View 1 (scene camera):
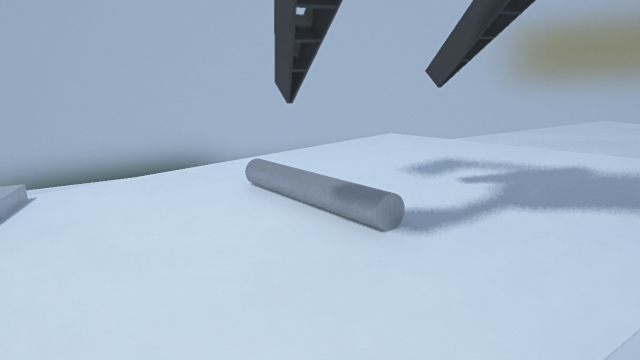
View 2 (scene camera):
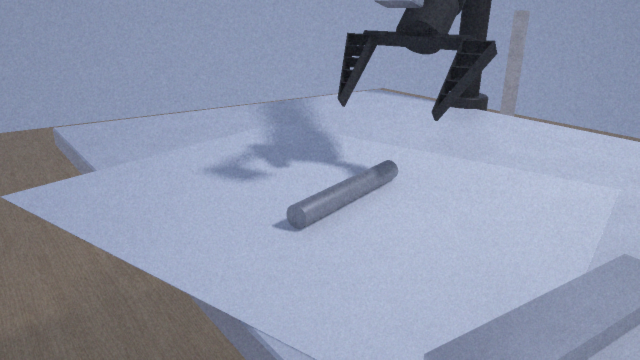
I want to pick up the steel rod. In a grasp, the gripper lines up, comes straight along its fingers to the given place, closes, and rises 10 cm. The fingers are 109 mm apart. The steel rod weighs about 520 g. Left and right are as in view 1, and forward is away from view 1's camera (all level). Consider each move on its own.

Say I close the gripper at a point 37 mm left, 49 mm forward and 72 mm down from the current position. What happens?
It's held firmly, and lifts cleanly.

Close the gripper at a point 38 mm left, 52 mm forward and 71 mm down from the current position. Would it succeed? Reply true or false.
true

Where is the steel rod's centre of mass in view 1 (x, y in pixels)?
(310, 187)
